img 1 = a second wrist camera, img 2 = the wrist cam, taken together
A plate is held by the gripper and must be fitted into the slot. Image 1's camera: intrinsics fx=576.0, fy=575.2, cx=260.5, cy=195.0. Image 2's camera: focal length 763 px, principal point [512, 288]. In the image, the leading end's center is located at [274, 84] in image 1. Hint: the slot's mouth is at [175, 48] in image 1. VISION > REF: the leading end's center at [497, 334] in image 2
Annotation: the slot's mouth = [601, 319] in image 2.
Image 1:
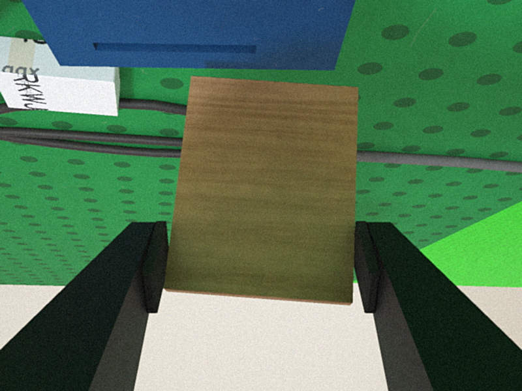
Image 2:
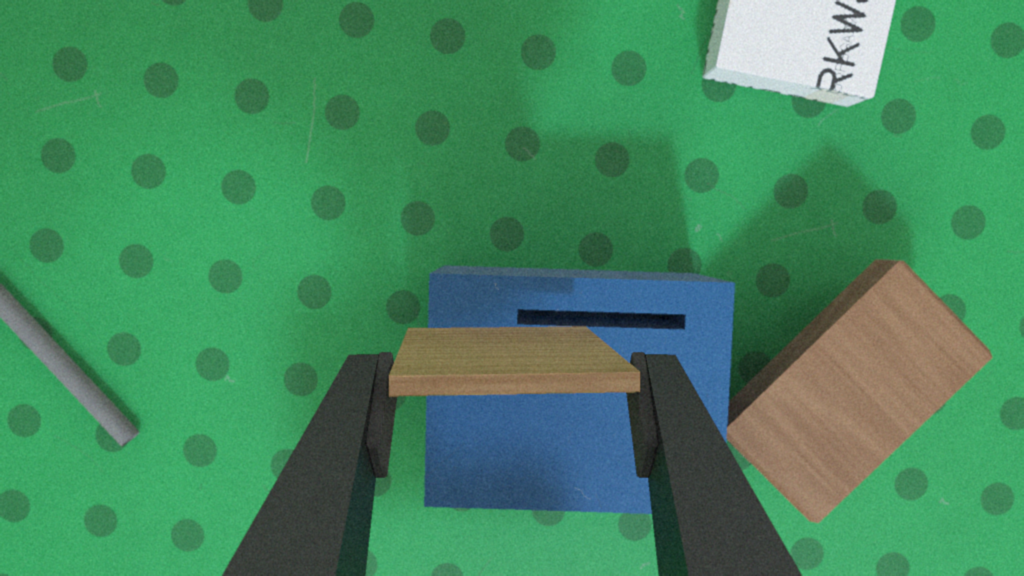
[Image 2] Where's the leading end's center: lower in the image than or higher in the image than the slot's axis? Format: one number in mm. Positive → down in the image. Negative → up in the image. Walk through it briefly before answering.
Leading end at [497, 334], slot at [601, 319]
Gap along the axis ≈ 10.8 mm
Pushed straight in, it lands at [498, 328]
Its miss has a component of 8.6 px down in the image
Scale that way ≈ 4.33 px/mm
Offset = 8.6 / 4.33 = 2.0 mm
=> 2.0

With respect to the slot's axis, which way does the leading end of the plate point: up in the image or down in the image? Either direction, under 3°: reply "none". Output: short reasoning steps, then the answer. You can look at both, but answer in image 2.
Leading end at [497, 334]
30 mm back along its center line: [507, 360]
If it were straight, that would be at [494, 357]
The difference has a component of 3.1 px down in the image
At about 5.61 px/mm, that's 3.1 / 5.61 = 0.6 mm
Its back end leans asin(0.6 / 30) = 1° that way, so its leading end points up in the image
=> none

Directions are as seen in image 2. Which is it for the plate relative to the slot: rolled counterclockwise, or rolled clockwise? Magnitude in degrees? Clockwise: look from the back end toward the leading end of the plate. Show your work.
Across its leading end, its midline runs from [408, 335] to [585, 333]
Matched to the slot, that would run from [408, 332] to [585, 336]
So it's rolled about 2° counterclockwise
=> counterclockwise, 2°
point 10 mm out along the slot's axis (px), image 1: [173, 85]
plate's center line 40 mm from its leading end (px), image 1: [261, 253]
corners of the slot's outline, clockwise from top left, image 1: [92, 42], [256, 45], [255, 53], [96, 50]
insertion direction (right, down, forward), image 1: [0.00, -0.95, 0.30]
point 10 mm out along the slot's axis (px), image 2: [606, 324]
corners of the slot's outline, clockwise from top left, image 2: [517, 309], [685, 314], [685, 329], [516, 324]
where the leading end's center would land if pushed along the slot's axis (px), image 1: [274, 43]

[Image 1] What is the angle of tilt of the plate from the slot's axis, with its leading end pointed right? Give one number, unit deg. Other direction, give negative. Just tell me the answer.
4
